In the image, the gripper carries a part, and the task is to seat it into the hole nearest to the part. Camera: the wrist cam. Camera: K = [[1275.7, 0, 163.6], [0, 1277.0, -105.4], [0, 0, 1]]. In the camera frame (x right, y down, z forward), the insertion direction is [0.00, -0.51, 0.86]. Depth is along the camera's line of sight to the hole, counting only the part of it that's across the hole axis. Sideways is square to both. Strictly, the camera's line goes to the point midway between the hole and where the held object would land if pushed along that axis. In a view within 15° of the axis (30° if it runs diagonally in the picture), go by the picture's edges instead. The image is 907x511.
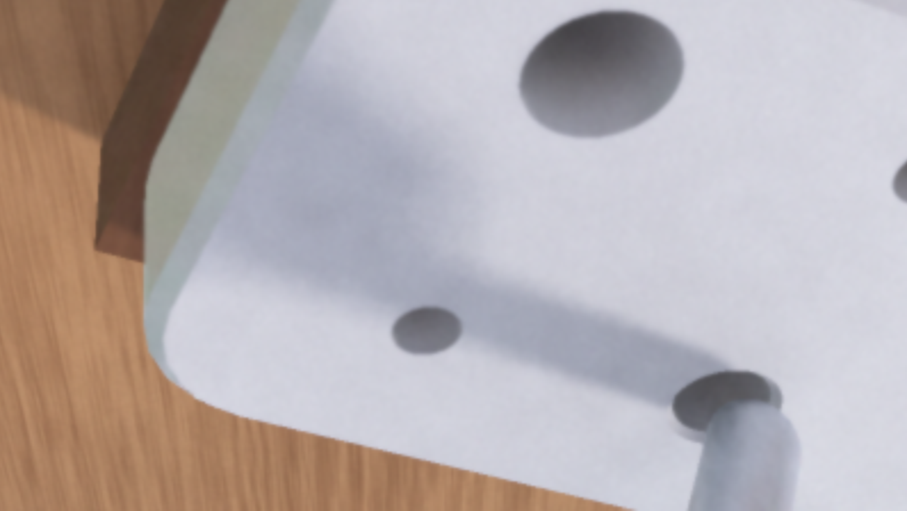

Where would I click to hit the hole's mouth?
x=724, y=408

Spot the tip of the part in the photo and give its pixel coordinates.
x=760, y=413

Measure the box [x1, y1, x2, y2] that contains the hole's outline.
[675, 375, 774, 438]

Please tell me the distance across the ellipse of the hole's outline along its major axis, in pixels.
101

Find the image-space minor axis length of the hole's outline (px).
60

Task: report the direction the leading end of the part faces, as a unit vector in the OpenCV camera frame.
[0.50, -0.46, 0.73]

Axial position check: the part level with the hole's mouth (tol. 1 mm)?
Yes

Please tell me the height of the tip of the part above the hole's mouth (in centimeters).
0.1

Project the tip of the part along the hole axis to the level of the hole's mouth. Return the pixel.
x=757, y=406

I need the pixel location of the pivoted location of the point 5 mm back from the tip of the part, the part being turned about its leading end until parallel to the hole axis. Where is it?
x=784, y=465

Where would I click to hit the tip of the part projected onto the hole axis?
x=727, y=415

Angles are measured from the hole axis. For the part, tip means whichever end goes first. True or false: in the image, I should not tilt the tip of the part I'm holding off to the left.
False

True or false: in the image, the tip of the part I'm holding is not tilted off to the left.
True

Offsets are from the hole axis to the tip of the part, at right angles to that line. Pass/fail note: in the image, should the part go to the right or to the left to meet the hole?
To the left

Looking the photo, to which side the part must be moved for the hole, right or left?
Left
